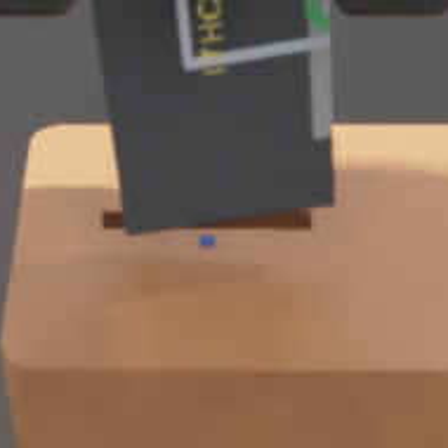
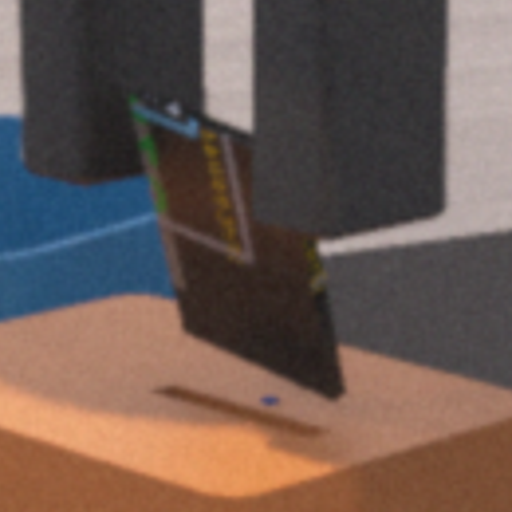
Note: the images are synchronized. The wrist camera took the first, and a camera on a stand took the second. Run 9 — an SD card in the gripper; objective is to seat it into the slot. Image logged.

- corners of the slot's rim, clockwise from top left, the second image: [148, 391], [173, 384], [333, 431], [307, 438]
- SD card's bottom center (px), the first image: [229, 219]
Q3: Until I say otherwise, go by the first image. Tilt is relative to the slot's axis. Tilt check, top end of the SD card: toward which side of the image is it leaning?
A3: Left
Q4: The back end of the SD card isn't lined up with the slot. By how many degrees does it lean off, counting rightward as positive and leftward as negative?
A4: -10°
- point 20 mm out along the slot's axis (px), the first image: [215, 43]
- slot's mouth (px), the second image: [238, 410]
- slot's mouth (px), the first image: [206, 220]
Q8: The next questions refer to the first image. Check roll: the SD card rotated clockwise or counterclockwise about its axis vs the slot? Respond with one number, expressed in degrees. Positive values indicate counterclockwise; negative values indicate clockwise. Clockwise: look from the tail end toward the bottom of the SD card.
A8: 0
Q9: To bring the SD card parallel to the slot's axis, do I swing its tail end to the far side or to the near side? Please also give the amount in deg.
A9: 21° to the near side
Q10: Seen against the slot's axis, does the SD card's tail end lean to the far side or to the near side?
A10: far side
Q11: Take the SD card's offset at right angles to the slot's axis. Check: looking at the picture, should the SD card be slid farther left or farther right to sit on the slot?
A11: Farther left
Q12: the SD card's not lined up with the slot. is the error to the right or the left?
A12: to the right
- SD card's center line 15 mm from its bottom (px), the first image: [215, 70]
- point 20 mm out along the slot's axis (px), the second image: [237, 234]
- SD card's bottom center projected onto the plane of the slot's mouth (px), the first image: [226, 249]
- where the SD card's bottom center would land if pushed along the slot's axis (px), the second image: [264, 396]
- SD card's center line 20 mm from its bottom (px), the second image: [232, 216]
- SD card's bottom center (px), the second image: [263, 363]
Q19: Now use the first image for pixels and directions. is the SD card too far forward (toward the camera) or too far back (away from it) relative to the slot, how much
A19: too far forward, 5.8 mm
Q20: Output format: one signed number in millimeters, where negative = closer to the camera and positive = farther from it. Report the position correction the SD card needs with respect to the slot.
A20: 5.8
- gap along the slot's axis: 3.8 mm
